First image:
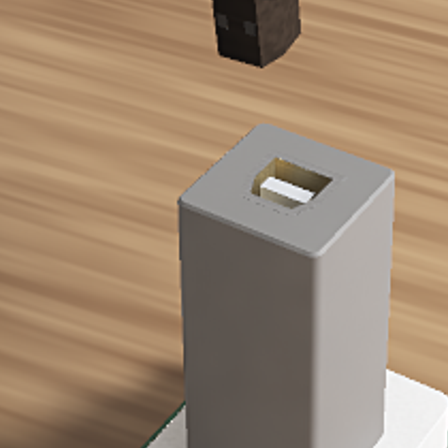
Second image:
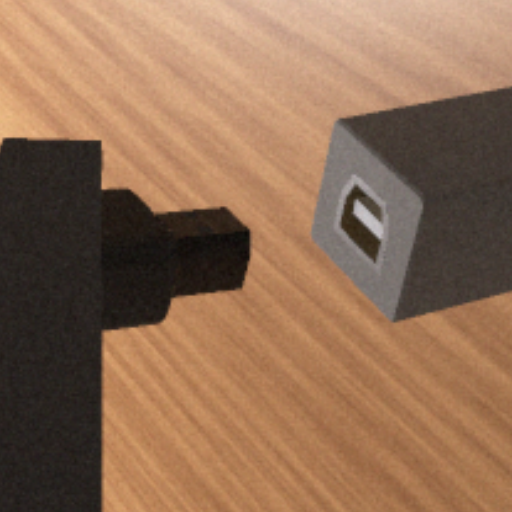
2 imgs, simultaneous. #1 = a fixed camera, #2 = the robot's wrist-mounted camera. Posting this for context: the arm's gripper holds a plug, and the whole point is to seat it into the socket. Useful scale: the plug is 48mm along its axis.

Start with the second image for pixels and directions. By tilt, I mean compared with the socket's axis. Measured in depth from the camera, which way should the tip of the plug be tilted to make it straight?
Toward the camera
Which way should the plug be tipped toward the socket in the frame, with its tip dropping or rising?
rising
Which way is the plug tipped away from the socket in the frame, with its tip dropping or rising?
dropping
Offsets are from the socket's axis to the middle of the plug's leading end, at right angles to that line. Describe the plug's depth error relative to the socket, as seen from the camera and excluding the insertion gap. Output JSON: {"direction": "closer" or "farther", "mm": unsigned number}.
{"direction": "closer", "mm": 4}
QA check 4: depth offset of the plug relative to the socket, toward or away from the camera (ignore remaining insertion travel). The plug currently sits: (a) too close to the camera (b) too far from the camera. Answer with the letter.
a
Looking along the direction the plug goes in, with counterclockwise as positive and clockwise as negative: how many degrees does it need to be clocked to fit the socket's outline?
-4°
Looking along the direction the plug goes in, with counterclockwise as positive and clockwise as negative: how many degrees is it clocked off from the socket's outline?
4°
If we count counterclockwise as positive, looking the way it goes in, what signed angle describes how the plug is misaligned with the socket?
4°
